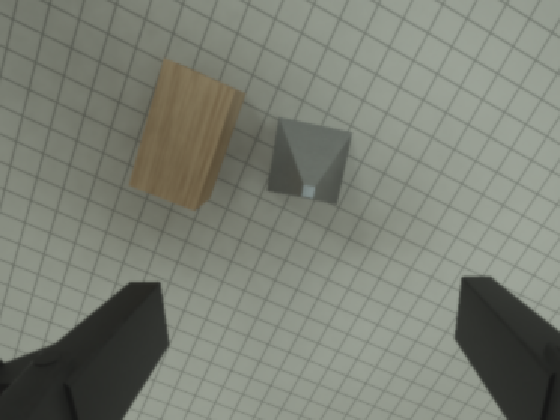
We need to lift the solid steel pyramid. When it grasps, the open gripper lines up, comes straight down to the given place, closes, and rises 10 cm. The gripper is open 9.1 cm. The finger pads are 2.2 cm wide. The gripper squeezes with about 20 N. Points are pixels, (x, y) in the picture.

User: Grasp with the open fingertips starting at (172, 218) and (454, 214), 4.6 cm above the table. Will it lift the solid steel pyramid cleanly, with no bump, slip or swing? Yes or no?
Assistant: Yes
